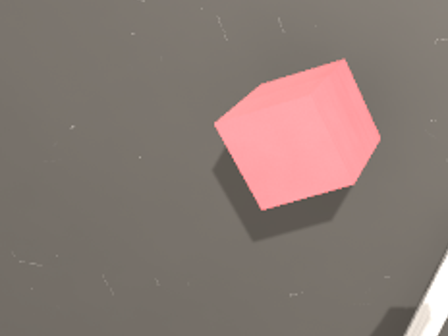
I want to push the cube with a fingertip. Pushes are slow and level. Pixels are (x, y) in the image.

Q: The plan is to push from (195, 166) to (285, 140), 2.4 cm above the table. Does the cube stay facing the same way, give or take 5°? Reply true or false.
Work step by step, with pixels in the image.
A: In the image, it goes mostly right.
The center of mass is at (304, 131). Projected to the push's height, it's at (301, 135).
The push's line passes through the center of mass.
Pushing right, through the center of mass, slides it with almost no turn.
Answer: true
